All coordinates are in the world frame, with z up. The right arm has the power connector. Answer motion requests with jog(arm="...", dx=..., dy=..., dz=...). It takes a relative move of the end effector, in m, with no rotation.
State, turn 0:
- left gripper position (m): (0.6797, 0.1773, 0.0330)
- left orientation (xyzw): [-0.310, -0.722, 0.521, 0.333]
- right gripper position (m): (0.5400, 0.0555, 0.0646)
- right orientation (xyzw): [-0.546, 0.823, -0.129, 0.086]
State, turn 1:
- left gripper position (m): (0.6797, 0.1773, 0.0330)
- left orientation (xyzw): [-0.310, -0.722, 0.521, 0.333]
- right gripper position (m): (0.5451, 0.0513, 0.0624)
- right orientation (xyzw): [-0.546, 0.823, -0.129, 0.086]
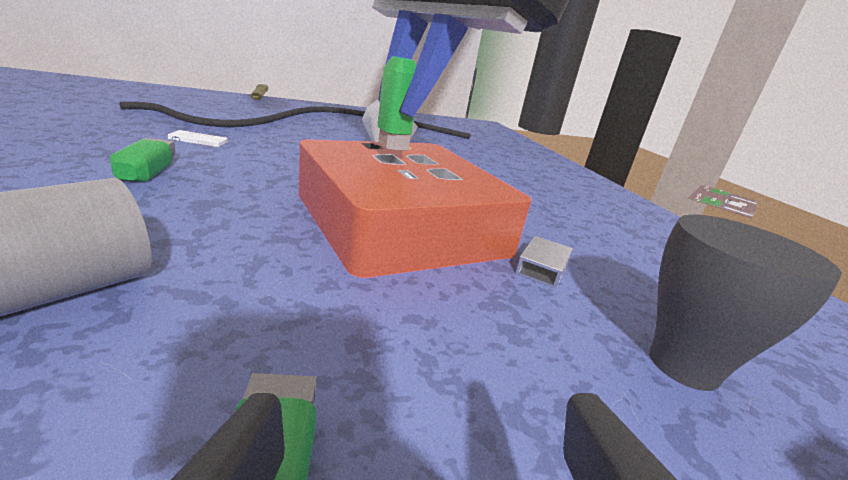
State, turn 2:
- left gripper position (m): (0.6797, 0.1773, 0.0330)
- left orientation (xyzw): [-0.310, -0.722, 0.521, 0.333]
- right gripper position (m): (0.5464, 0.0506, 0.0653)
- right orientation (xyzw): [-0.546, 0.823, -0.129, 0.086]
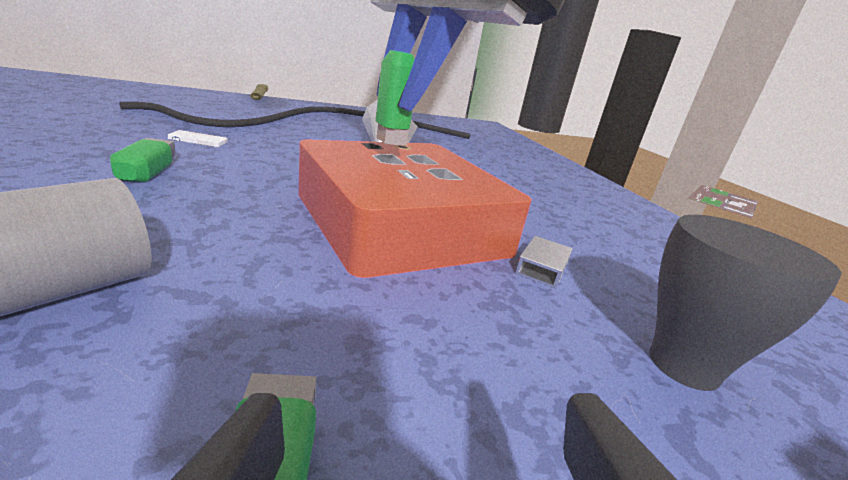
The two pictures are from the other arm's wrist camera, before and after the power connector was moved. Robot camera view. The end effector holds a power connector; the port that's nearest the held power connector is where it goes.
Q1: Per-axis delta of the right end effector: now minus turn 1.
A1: (0.0013, -0.0007, 0.0029)
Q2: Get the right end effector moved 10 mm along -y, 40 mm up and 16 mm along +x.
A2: jog(arm="right", dx=0.0160, dy=-0.0100, dz=0.0400)
